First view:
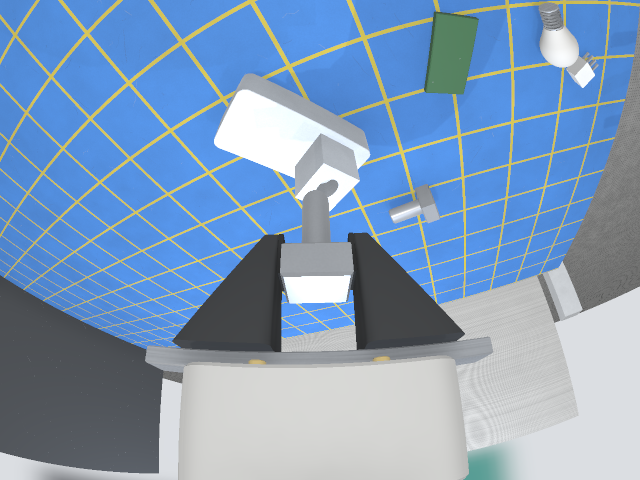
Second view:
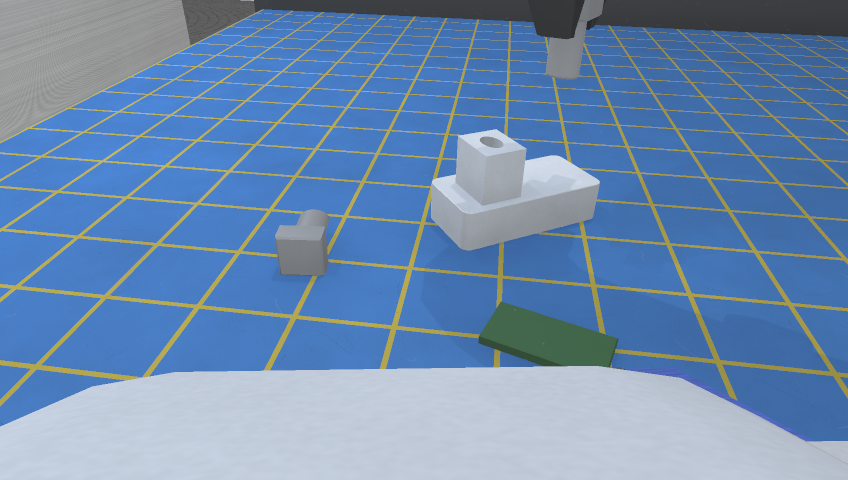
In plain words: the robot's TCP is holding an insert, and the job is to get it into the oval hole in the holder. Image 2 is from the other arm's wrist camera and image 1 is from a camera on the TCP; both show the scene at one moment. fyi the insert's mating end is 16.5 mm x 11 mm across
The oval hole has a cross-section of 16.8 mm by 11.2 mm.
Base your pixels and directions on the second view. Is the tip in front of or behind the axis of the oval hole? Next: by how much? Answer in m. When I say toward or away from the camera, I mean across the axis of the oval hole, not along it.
0.0032 m in front
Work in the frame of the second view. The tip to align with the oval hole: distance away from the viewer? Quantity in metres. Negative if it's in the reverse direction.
0.0032
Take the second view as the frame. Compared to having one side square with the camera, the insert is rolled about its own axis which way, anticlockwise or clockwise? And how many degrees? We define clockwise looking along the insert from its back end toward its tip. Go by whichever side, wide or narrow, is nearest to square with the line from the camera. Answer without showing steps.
17° clockwise
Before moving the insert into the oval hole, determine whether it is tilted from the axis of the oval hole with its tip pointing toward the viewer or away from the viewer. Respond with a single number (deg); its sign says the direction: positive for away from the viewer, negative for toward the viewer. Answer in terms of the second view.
-2
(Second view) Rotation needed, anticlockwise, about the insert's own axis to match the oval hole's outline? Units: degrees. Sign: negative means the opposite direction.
-33
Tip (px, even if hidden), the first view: (315, 201)
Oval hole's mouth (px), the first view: (326, 189)
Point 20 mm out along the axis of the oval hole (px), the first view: (329, 215)
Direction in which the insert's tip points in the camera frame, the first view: [-0.04, -0.84, 0.55]
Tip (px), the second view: (561, 76)
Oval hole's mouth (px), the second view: (491, 142)
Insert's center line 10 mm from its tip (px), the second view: (564, 55)
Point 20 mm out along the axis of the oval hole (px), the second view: (494, 106)
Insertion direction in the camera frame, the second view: [-0.02, 0.84, 0.54]
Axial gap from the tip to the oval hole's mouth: 0.0389 m
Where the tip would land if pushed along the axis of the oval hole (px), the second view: (550, 149)
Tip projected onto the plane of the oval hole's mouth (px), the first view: (312, 146)
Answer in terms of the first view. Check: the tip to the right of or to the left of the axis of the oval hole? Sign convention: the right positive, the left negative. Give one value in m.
-0.0060
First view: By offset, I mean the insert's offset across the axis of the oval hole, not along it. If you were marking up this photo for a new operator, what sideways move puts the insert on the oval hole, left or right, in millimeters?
Right, 6.0 mm
